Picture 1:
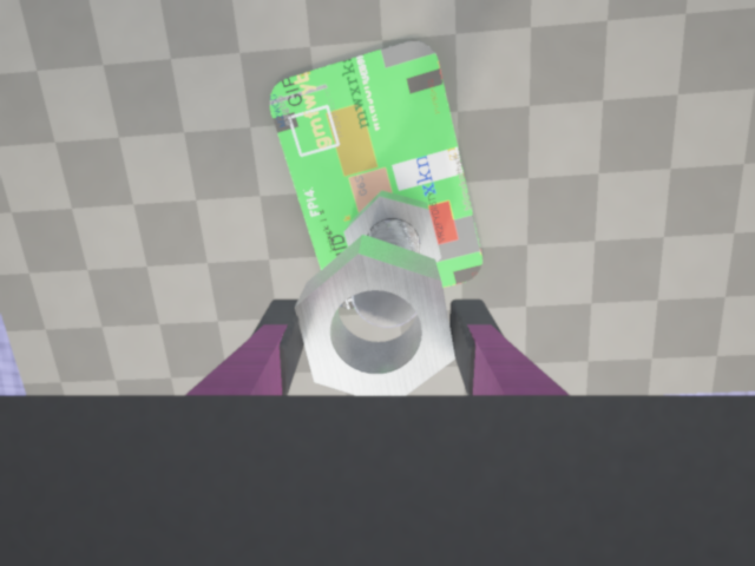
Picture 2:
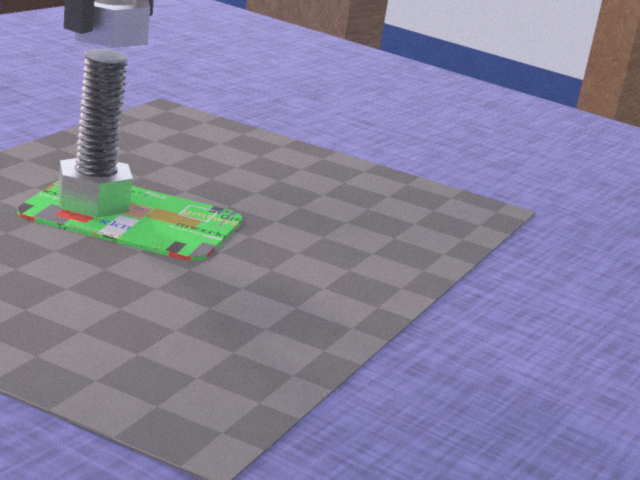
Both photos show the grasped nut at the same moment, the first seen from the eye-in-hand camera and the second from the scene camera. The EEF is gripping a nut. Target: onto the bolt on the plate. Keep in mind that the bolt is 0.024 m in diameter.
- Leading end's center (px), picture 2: [111, 37]
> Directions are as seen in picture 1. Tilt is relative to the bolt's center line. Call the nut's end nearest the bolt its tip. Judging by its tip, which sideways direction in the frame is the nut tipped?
Left
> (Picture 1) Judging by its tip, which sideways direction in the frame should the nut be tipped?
Right
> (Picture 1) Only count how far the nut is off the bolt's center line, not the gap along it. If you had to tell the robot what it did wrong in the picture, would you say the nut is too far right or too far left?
I'd say it's too far left.
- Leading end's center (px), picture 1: [377, 304]
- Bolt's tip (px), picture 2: [106, 54]
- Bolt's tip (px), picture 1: [387, 294]
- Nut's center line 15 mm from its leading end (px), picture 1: [376, 325]
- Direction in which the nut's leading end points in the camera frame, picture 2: [-0.11, 0.91, 0.39]
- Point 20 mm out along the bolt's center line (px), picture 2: [109, 18]
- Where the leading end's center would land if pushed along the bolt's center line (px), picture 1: [379, 294]
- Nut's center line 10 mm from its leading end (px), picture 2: [111, 18]
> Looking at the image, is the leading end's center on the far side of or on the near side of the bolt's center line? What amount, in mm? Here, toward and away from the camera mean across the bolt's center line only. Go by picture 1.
0.3 mm to the far side
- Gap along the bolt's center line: 9.3 mm
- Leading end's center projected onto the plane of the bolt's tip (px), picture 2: [109, 53]
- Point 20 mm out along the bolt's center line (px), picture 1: [384, 318]
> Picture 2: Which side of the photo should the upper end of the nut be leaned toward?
The right.
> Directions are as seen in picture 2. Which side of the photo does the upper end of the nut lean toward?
The left.
